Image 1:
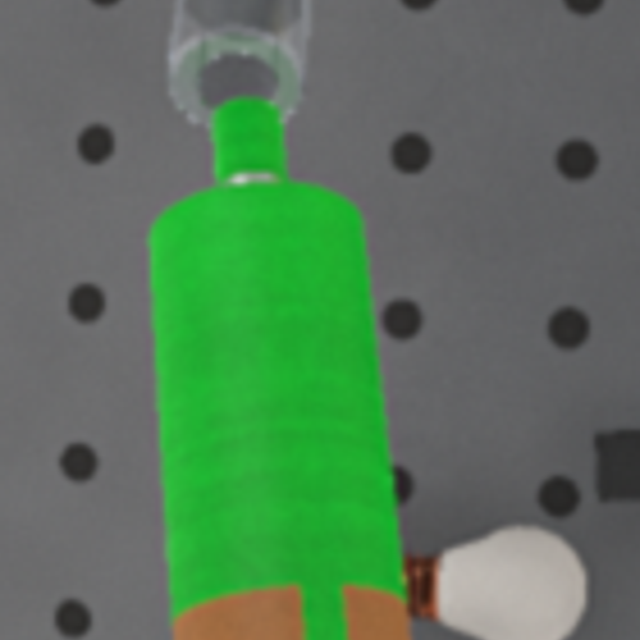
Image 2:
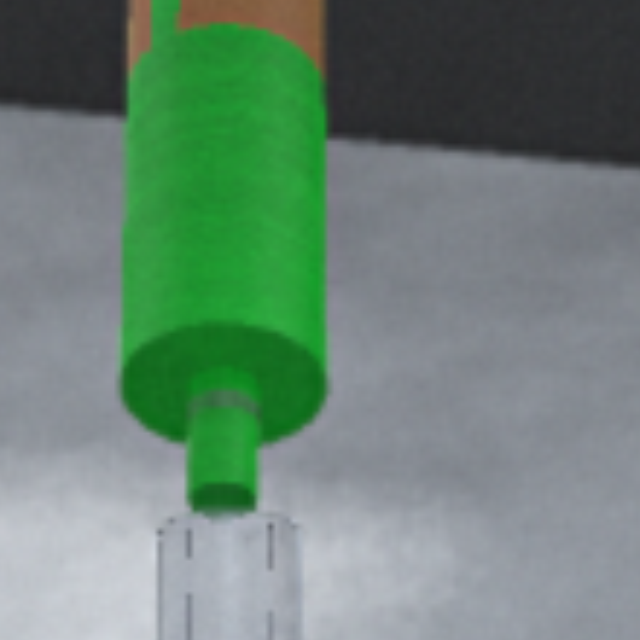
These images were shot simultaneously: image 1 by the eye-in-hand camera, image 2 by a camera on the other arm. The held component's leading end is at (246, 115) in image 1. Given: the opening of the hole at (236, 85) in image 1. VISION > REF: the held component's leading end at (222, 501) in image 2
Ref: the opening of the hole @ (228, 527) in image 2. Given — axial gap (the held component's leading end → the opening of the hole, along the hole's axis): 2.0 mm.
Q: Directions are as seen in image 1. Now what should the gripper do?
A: Swing the held component's rear end 7° to the left and 17° nearer to the camera, pivoting on its tip. Shift the held component 0.8 mm to the left and 0.8 mm nearer to the camera. Then slide it straight in.
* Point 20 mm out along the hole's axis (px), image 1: (219, 314)
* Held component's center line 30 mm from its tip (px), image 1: (285, 575)
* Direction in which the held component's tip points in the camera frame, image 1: [-0.10, -0.90, 0.42]
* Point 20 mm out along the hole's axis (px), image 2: (221, 212)
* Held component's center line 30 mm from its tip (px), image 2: (225, 124)
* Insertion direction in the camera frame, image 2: [0.03, 0.98, -0.18]
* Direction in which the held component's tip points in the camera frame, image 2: [0.01, 0.87, -0.49]
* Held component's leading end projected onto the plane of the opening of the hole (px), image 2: (223, 532)
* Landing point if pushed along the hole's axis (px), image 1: (247, 96)
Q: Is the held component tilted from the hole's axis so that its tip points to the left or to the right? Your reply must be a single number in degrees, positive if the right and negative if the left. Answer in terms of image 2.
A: -1
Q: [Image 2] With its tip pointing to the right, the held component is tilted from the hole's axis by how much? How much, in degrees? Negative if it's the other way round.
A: -1
